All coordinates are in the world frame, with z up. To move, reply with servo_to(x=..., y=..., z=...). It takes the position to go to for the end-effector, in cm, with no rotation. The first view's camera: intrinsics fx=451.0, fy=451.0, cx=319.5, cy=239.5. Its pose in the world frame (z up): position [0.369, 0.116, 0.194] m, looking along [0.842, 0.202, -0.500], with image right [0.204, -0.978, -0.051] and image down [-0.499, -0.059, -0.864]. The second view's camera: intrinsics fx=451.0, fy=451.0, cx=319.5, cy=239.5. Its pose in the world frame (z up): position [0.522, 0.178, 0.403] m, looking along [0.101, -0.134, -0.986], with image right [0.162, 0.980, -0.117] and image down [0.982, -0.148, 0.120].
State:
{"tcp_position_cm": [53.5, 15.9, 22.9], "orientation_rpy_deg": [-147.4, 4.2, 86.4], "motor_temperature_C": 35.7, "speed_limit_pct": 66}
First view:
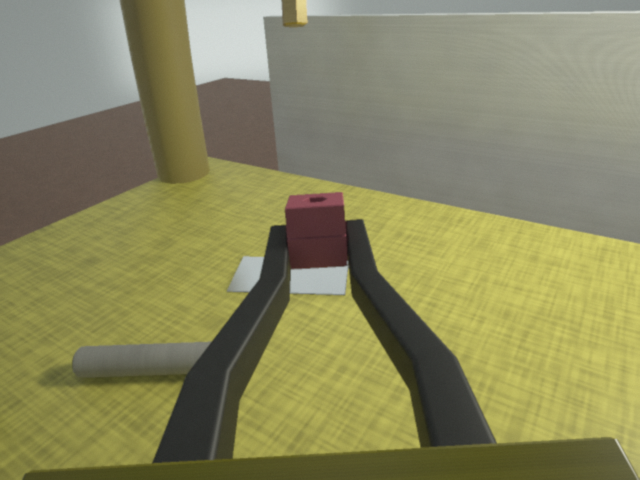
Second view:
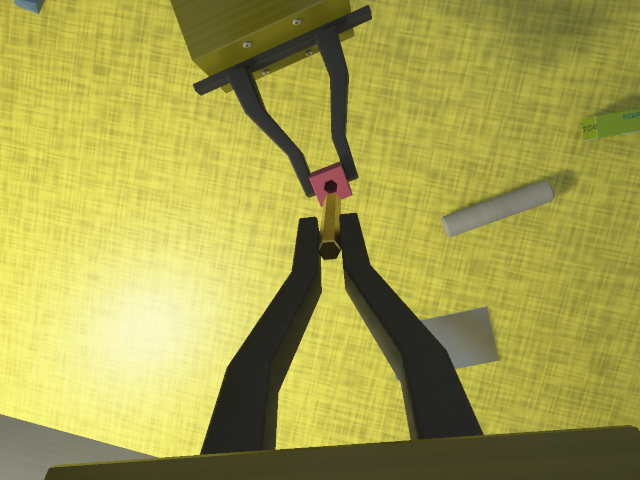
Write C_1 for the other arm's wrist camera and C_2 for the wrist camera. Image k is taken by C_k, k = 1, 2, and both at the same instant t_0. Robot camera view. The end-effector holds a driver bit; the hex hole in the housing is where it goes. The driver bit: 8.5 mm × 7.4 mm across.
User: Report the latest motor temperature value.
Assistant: 35.7 C
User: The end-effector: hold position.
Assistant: servo_to(x=53.5, y=15.9, z=22.9)
